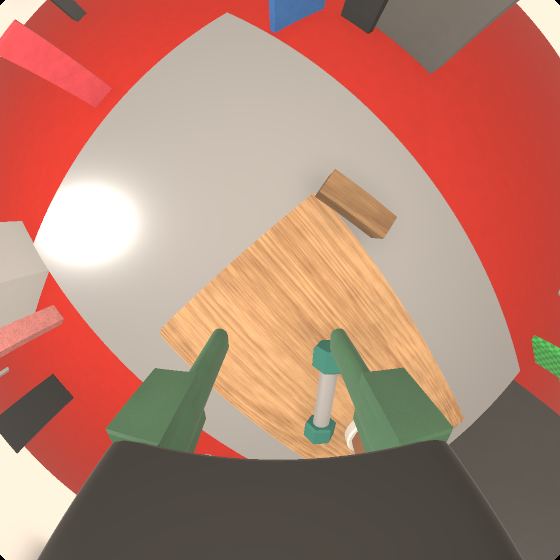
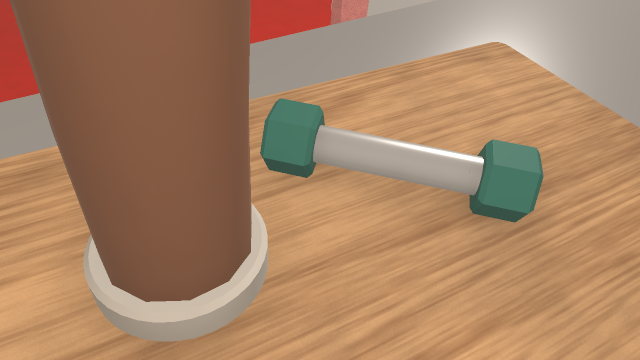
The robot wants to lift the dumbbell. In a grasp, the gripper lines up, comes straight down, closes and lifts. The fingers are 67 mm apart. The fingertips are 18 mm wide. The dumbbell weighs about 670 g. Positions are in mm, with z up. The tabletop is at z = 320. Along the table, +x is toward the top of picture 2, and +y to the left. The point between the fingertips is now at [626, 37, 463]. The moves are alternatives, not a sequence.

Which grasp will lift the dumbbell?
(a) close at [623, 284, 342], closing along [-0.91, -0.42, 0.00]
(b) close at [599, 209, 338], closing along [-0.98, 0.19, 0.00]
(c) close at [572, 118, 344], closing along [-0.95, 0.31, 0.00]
(b)
